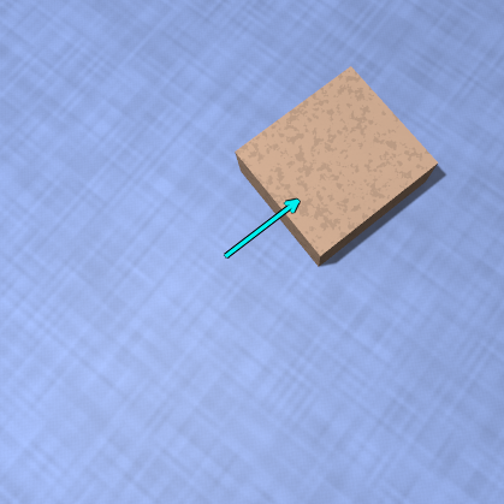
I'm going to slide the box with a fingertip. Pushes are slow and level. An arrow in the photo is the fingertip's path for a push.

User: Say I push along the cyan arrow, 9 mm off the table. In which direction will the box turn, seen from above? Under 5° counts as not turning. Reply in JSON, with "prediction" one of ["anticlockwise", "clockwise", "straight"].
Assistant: {"prediction": "straight"}
